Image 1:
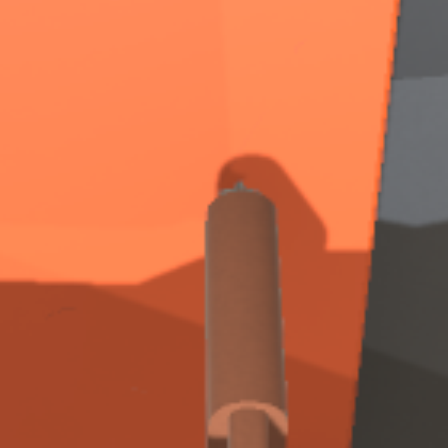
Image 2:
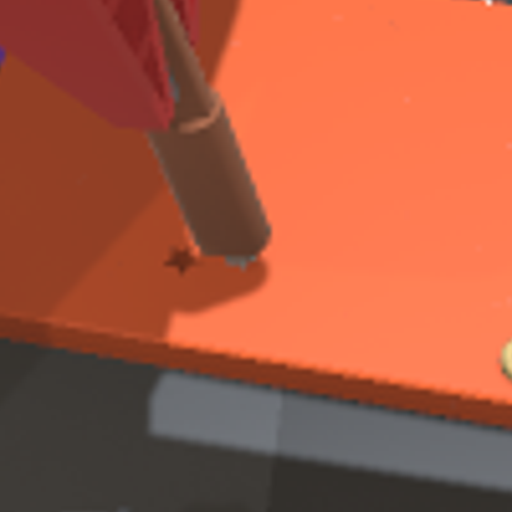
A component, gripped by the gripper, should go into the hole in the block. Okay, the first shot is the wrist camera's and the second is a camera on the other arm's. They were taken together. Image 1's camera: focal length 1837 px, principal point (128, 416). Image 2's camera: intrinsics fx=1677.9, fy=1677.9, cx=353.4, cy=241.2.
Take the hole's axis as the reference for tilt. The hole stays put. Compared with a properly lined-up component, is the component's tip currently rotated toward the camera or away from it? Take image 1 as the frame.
The tip is rotated 9° toward the camera.
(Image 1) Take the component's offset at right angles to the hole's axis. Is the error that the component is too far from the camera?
No
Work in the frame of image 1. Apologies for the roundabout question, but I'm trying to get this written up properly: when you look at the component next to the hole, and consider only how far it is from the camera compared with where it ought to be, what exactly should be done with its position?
Move it farther from the camera
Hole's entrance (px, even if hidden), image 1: (241, 257)
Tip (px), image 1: (239, 195)
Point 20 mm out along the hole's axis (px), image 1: (241, 390)
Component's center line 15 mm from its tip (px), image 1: (243, 314)
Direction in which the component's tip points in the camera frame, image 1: [0.02, -0.75, 0.66]
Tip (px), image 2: (242, 258)
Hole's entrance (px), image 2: (182, 259)
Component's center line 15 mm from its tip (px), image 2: (212, 185)
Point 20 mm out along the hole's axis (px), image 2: (164, 159)
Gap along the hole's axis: 1.6 mm
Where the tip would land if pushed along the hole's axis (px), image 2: (243, 266)
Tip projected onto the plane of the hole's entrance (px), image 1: (239, 185)
